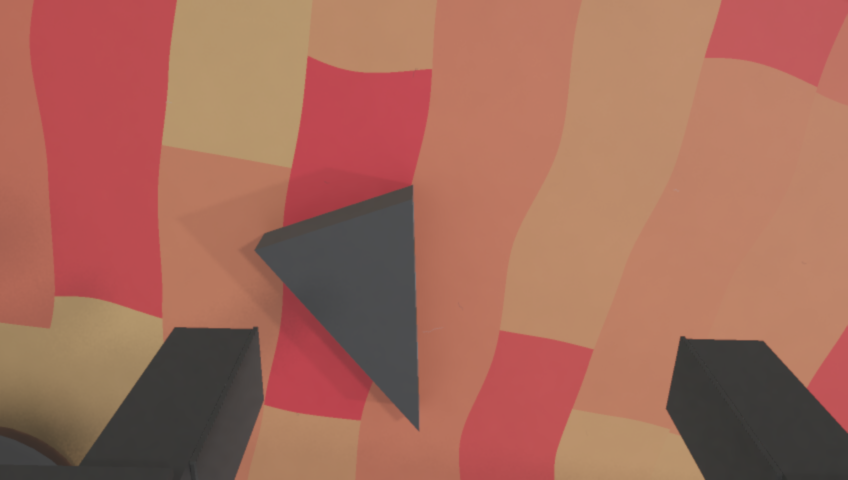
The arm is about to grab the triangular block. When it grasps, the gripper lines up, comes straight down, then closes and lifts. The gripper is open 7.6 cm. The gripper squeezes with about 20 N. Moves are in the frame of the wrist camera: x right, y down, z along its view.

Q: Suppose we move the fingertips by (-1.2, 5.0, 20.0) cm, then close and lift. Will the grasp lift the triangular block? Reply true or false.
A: true

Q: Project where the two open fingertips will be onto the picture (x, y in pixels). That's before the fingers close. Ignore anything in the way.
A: (337, 389) and (493, 392)

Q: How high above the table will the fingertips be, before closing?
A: 1.1 cm

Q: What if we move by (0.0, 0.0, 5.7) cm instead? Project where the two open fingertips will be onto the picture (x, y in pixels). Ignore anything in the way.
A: (313, 326) and (593, 332)
